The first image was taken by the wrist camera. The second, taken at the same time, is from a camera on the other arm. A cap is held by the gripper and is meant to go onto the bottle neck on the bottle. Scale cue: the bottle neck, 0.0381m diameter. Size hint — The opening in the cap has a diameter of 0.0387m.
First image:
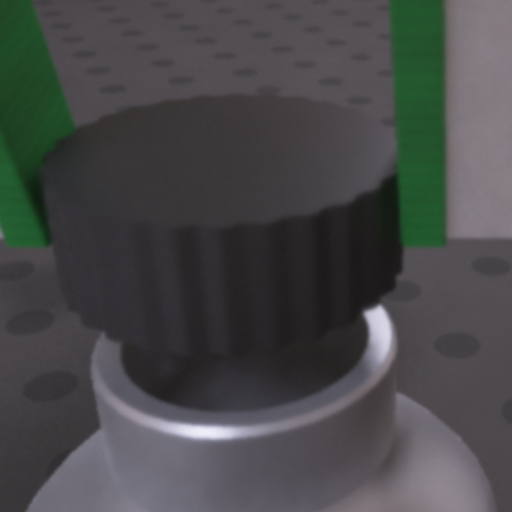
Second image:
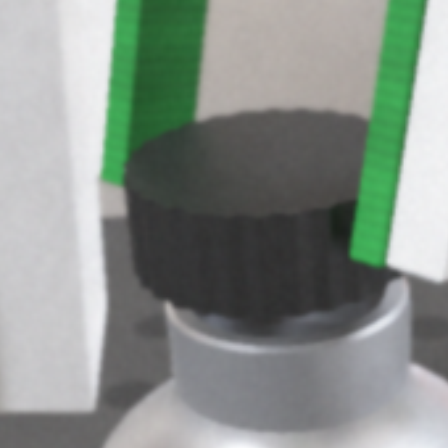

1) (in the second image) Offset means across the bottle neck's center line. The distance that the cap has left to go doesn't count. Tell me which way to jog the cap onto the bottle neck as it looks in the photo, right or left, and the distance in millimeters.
Right, 1.7 millimeters
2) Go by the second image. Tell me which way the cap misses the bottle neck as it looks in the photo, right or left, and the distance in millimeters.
Left, 1.7 millimeters
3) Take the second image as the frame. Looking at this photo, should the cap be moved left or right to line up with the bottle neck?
It should be moved right.
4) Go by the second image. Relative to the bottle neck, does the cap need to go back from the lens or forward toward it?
Back from the lens, 4.4 mm.
